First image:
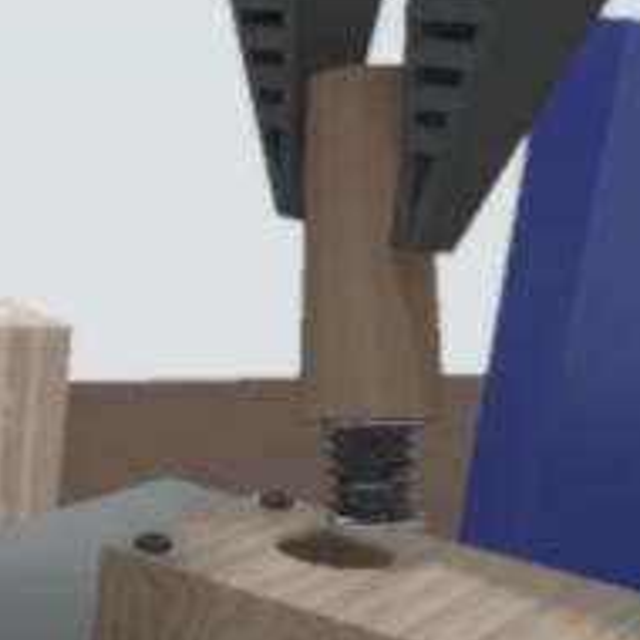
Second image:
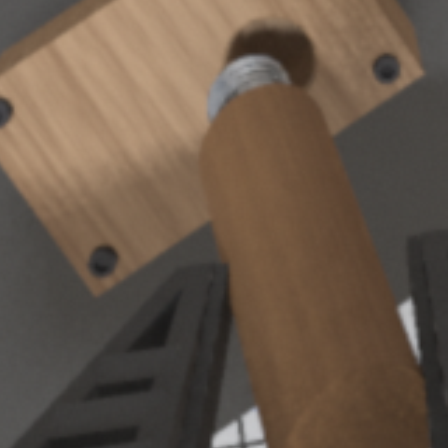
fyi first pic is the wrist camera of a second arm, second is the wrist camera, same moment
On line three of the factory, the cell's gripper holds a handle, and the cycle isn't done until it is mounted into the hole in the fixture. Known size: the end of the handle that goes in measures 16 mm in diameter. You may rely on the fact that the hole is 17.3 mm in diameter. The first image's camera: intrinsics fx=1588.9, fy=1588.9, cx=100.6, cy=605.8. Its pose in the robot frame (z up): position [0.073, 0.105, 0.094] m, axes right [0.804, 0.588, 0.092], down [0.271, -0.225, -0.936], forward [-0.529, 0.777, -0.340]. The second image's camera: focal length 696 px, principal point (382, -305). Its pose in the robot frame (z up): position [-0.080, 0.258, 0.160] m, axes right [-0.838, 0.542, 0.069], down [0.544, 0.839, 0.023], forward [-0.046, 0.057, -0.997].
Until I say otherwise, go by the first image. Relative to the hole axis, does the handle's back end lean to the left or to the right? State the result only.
left
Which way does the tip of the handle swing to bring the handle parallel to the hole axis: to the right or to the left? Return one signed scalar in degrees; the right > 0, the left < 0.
-9.2
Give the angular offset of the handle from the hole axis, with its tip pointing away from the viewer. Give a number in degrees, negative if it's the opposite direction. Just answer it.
-14.0
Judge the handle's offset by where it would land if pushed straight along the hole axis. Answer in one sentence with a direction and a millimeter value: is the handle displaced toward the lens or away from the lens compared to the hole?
It is displaced 1.4 mm toward the lens.
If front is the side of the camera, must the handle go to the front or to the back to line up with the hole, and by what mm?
To the back, 1.4 mm.
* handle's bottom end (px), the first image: (371, 529)
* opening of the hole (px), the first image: (333, 549)
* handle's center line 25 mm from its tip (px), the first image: (370, 360)
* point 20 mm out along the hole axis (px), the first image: (352, 420)
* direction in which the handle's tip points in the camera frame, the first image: [0.02, 1.00, 0.08]
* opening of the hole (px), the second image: (270, 63)
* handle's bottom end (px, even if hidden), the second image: (248, 95)
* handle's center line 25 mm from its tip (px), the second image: (275, 183)
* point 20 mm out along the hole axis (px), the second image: (259, 128)
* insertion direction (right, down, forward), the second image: [-0.07, -0.02, 1.00]
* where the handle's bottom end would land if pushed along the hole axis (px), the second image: (250, 82)
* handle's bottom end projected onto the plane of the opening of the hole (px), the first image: (367, 556)
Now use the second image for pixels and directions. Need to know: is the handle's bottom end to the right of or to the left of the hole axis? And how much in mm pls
3.1 mm left
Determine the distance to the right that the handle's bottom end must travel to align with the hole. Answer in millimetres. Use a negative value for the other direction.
3.1
